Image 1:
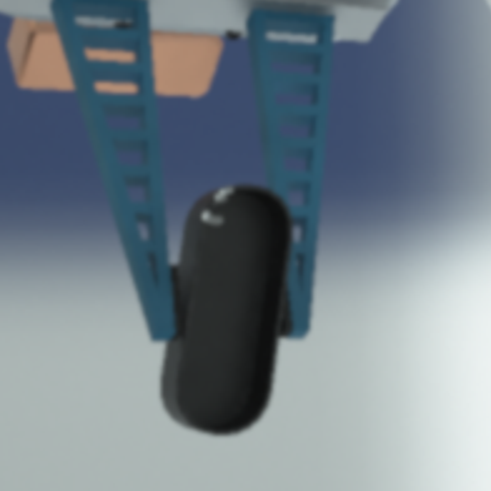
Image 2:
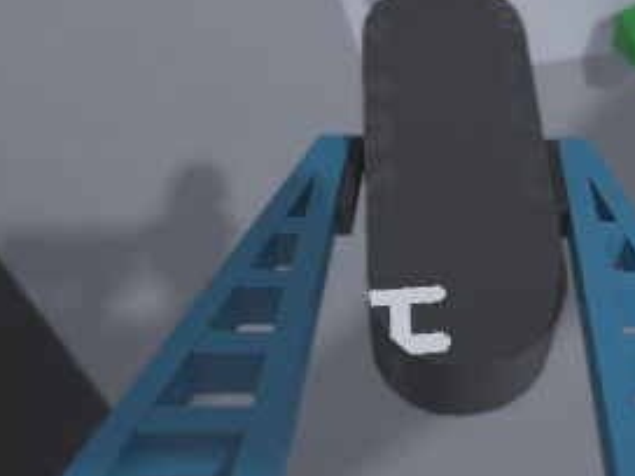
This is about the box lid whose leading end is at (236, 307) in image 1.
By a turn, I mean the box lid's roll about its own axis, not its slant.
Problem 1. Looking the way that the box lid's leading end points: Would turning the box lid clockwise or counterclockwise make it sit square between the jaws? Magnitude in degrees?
6° clockwise
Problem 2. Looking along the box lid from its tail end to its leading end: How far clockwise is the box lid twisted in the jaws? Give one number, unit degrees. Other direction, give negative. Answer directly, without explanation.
-6
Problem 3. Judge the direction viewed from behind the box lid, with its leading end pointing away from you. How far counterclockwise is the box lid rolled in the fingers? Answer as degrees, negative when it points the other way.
6
